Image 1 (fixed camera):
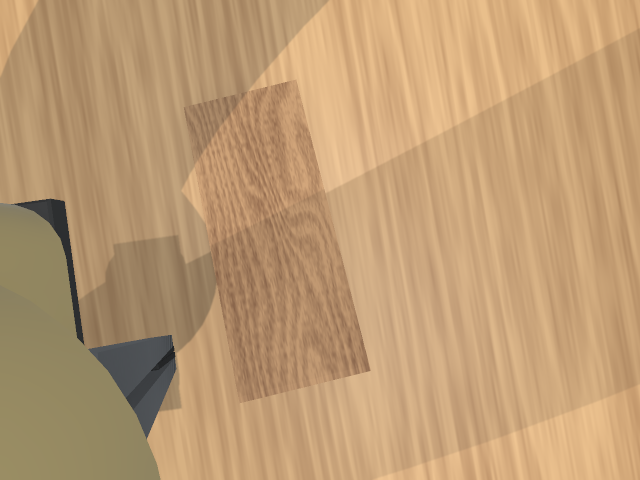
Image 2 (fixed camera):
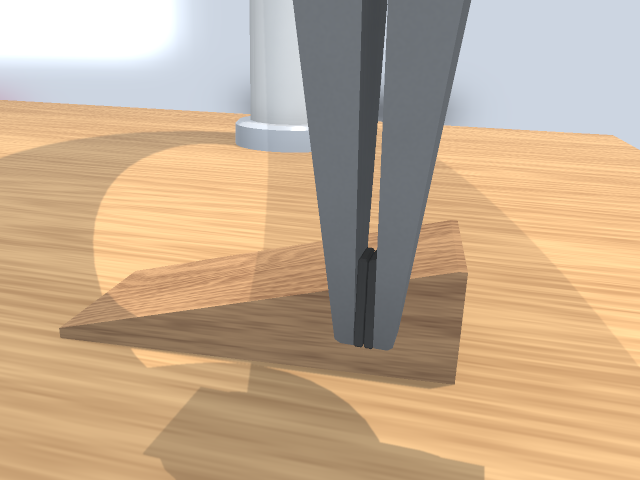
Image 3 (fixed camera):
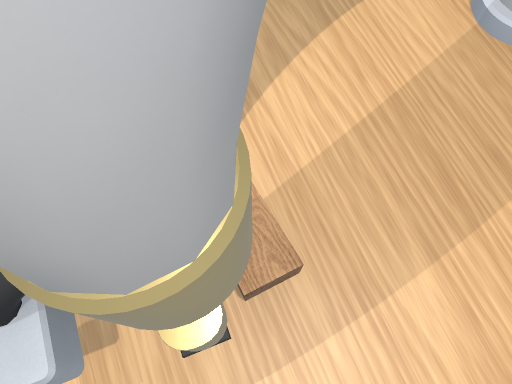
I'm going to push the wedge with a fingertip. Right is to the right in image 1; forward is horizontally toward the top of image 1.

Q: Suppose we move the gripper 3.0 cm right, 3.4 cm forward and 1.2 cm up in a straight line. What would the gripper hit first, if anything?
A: Nothing
